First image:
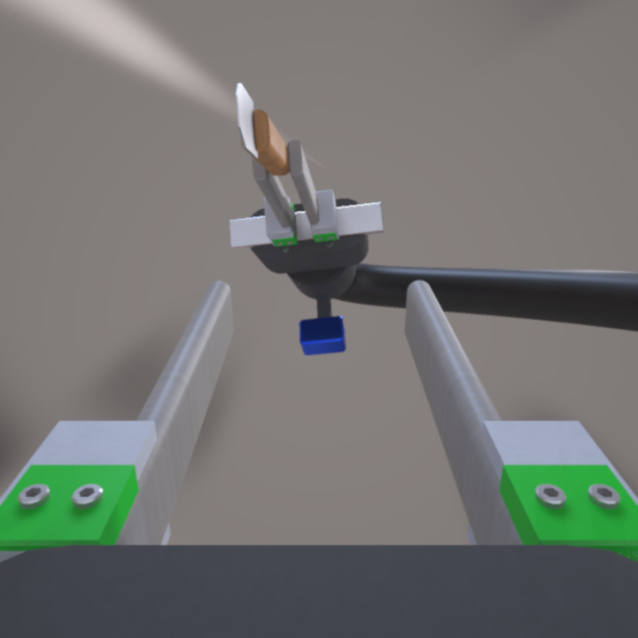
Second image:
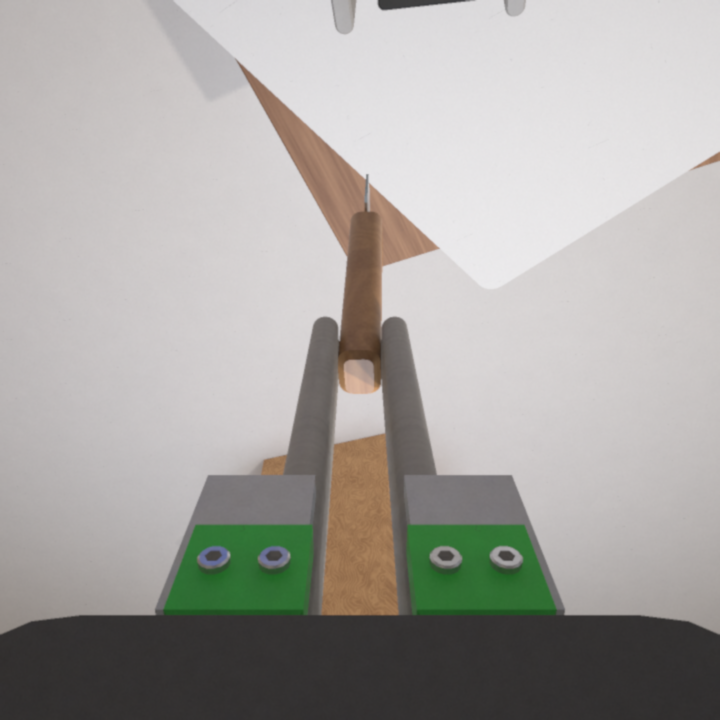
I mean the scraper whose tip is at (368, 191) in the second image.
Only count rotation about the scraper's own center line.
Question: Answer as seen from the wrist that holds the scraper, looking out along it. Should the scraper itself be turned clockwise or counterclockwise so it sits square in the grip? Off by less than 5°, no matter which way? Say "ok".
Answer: ok
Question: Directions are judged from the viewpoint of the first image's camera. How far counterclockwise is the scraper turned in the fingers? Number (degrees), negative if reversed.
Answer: -2
